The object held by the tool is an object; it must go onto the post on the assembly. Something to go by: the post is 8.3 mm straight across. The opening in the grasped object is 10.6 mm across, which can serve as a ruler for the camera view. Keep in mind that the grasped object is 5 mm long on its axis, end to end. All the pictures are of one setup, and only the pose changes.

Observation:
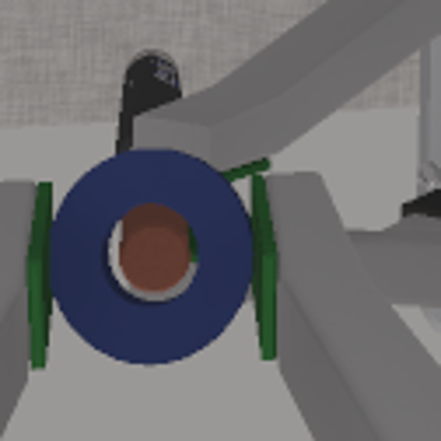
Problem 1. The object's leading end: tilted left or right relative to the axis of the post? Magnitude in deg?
8 degrees right

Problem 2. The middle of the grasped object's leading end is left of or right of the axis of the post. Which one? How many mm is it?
0.2 mm right

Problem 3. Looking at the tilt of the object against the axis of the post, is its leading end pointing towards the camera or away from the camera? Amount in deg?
13 degrees away

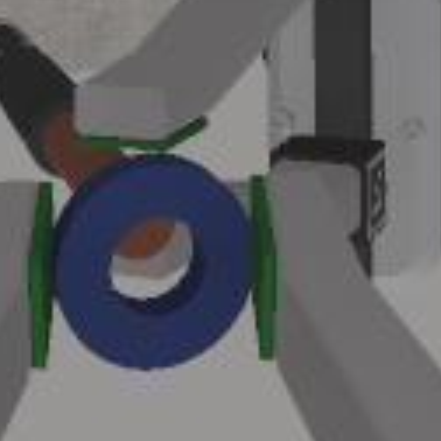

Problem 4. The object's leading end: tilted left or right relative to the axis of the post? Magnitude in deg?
0 degrees

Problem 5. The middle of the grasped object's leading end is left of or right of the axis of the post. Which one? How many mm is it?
0.2 mm right

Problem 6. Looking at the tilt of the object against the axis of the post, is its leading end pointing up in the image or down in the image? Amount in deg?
0 degrees

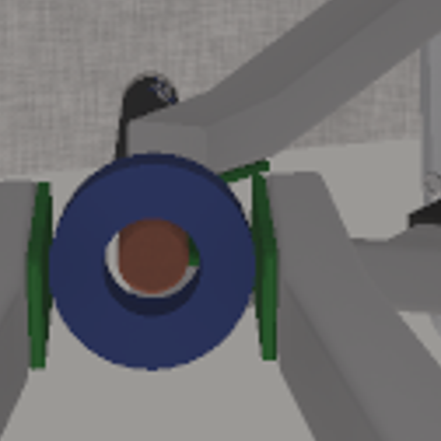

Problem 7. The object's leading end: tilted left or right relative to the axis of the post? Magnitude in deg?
2 degrees right

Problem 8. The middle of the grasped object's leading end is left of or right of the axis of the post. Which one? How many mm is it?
0.0 mm

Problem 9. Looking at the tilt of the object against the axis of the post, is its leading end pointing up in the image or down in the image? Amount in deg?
4 degrees up
